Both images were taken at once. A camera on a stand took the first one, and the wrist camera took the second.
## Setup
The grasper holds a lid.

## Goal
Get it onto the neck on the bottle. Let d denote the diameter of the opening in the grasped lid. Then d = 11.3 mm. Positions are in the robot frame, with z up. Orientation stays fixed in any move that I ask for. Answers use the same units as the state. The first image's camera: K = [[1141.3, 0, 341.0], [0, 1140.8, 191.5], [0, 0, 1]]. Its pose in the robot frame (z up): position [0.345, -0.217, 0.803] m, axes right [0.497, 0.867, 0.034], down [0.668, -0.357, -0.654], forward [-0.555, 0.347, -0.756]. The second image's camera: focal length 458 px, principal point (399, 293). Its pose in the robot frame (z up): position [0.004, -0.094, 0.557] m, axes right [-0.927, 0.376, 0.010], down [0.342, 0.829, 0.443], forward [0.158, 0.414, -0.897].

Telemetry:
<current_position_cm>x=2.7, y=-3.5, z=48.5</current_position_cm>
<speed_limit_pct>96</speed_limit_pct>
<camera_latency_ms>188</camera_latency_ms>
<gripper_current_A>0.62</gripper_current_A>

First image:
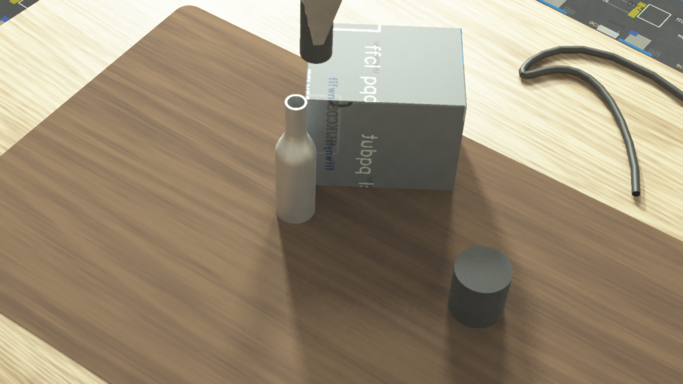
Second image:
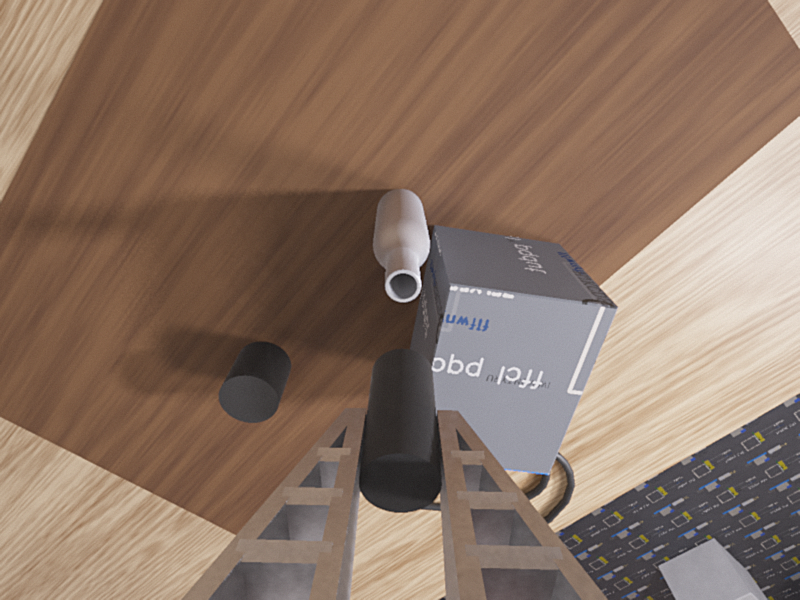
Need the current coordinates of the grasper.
x=2.7, y=-3.5, z=48.5
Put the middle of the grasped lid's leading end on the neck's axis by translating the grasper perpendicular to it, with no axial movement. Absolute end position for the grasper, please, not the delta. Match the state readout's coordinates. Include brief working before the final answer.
Now at x=2.7, y=-3.5, z=48.5
Move by x=-0.4, y=-0.8, z=0.0
x: 2.7 - 0.4 = 2.3
y: -3.5 - 0.8 = -4.3
z: 48.5 + 0.0 = 48.5
So: x=2.3, y=-4.3, z=48.5
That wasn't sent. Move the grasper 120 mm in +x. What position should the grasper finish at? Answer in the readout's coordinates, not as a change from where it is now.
x=14.7, y=-3.5, z=48.5
